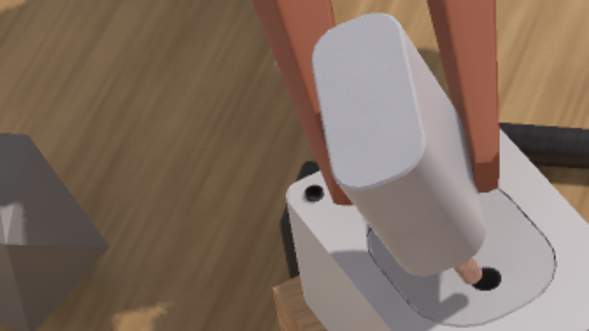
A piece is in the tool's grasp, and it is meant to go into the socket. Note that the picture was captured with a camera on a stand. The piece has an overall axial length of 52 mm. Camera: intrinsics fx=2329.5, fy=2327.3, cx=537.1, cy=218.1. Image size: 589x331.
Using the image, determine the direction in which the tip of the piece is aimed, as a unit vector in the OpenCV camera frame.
[0.32, 0.50, 0.81]

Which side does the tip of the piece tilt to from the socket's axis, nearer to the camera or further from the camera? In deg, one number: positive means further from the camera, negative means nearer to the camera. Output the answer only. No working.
9

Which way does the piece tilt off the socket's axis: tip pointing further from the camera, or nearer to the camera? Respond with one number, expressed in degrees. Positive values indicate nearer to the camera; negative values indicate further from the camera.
-9

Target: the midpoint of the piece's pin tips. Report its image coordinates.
(464, 237)

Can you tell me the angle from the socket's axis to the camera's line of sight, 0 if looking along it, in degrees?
42

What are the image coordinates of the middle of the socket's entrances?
(460, 250)

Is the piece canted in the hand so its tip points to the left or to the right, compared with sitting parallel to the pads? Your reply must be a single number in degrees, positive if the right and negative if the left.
23

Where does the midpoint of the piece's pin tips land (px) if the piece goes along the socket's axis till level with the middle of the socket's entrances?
(465, 256)

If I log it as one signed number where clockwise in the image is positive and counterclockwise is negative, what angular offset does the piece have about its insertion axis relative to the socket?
23°

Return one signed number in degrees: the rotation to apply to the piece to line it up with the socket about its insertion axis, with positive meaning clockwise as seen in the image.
-23

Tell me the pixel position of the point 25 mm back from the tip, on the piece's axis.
(419, 173)

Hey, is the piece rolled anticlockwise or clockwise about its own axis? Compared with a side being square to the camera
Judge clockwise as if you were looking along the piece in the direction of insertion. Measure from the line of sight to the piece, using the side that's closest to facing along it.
clockwise

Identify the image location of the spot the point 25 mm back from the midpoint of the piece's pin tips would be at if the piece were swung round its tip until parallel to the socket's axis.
(455, 150)

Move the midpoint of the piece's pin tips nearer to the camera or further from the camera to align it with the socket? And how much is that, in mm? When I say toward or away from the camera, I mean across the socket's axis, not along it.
1.8 mm further

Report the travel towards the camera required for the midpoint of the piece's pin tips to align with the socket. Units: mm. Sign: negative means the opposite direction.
-1.8

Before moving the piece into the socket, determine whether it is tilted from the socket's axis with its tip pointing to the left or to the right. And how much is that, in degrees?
17 degrees right

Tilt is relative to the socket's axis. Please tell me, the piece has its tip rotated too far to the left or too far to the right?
Too far to the right.

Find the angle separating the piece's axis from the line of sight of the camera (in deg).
37
